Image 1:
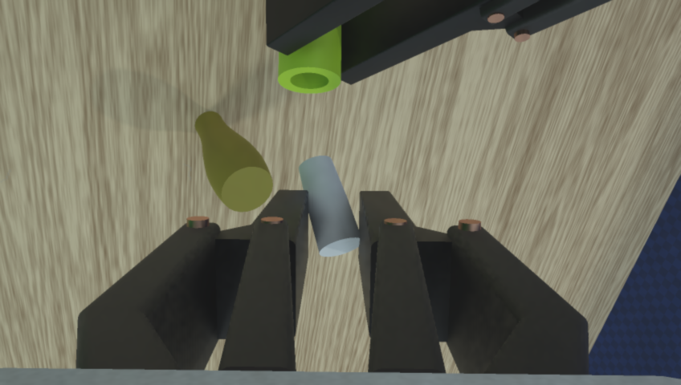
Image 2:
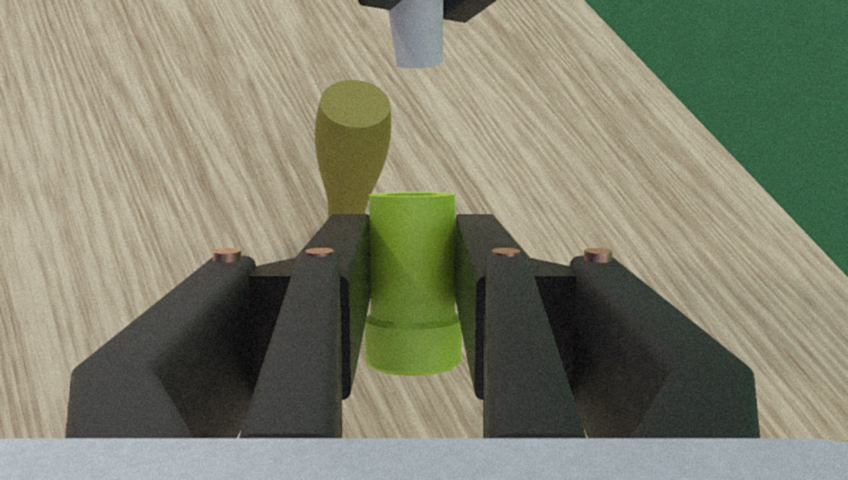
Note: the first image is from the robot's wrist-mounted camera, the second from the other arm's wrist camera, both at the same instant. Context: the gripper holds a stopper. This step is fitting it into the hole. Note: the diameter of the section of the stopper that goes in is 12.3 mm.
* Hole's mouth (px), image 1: [309, 81]
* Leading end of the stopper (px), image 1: [315, 164]
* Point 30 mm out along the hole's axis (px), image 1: [307, 170]
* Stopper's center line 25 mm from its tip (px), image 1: [338, 239]
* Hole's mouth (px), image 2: [412, 194]
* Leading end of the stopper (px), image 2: [419, 62]
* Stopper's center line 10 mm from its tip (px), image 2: [416, 17]
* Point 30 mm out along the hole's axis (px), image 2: [410, 64]
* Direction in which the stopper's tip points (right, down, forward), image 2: [0.09, 0.90, 0.43]
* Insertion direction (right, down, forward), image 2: [0.01, 0.99, 0.12]
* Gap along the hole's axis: 29.7 mm
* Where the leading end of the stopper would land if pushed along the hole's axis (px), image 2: [420, 195]
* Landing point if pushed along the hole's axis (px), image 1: [316, 74]
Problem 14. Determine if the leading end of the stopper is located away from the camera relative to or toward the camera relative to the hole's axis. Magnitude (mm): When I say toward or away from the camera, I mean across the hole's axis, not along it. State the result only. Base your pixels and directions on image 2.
Toward, 5.4 mm
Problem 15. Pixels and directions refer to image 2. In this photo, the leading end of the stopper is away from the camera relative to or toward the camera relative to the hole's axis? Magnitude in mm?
Toward, 5.4 mm
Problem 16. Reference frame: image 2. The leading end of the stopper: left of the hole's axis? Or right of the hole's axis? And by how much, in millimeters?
Right, 2.1 mm
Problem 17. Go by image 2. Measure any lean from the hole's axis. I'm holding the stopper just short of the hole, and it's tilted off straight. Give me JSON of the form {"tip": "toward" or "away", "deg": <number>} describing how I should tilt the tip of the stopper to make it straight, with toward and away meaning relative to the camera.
{"tip": "toward", "deg": 18.8}
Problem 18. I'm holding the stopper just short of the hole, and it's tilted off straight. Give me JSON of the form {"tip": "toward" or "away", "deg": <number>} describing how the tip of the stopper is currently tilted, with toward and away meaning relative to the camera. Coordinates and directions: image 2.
{"tip": "away", "deg": 18.8}
